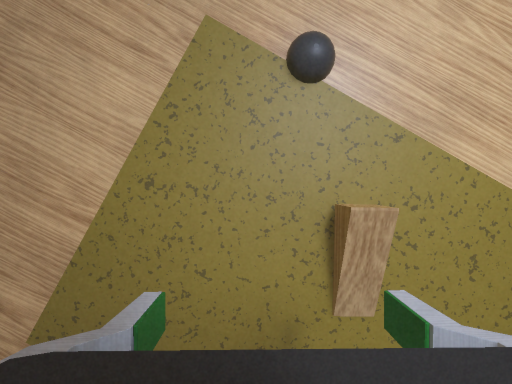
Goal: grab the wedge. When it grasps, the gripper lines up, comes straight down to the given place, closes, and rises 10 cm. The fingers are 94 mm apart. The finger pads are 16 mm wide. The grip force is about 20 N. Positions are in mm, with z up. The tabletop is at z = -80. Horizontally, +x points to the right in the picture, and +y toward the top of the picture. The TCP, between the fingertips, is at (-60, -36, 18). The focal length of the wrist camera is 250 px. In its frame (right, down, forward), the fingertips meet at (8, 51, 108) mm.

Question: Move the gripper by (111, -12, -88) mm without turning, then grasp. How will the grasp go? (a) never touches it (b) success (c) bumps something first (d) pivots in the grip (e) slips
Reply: c

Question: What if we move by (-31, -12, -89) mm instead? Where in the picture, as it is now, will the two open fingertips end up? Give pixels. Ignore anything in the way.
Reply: (165, 270) and (285, 269)

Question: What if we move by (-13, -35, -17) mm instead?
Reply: (151, 363) and (339, 361)

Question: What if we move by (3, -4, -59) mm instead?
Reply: (201, 271) and (341, 271)

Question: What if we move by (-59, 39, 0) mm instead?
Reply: (23, 220) and (247, 220)
